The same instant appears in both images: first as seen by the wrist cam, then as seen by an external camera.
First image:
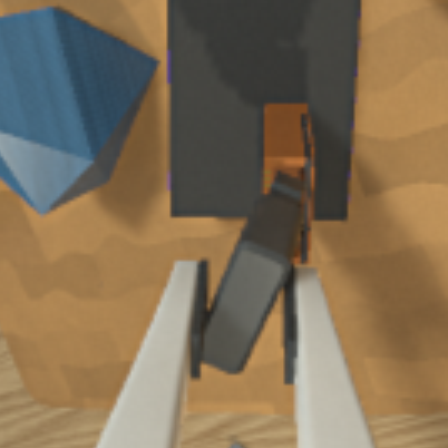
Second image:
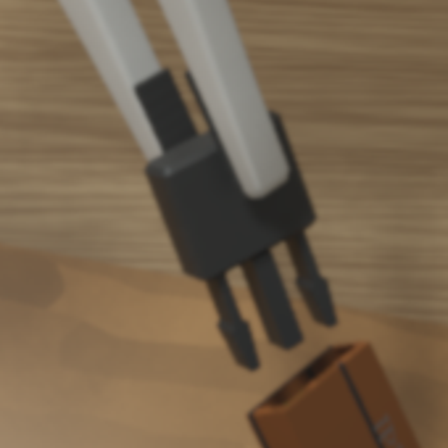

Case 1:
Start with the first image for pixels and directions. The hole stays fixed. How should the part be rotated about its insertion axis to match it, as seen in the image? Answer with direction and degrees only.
counterclockwise 19.7 degrees

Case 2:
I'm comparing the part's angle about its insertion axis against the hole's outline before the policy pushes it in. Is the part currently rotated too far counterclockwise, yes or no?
No.

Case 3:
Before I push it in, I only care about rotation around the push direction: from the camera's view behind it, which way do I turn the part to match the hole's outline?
Counterclockwise

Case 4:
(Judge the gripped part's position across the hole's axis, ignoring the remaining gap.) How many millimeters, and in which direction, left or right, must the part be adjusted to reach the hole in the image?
2.5 mm, right

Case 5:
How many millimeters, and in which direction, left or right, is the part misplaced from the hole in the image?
2.5 mm, left

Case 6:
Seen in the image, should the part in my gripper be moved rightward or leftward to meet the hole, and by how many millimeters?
Rightward, 2.5 mm

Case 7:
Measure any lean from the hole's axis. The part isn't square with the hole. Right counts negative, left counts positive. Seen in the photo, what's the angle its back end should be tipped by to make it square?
-8.8°

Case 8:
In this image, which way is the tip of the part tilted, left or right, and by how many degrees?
Right, 8.8 degrees

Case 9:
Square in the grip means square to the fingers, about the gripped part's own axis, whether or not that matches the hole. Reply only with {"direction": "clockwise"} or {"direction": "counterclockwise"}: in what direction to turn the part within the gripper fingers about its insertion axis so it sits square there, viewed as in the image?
{"direction": "counterclockwise"}

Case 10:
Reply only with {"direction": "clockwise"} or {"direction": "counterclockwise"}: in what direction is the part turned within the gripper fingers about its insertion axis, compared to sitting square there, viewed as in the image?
{"direction": "clockwise"}

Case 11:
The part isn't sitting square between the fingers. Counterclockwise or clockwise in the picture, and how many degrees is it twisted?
Clockwise, 18.3°

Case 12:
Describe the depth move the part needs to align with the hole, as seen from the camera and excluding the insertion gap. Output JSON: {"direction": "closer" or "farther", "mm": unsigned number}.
{"direction": "farther", "mm": 3.1}

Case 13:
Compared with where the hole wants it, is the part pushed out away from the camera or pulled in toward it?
Pulled in

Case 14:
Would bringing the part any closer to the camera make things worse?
Yes
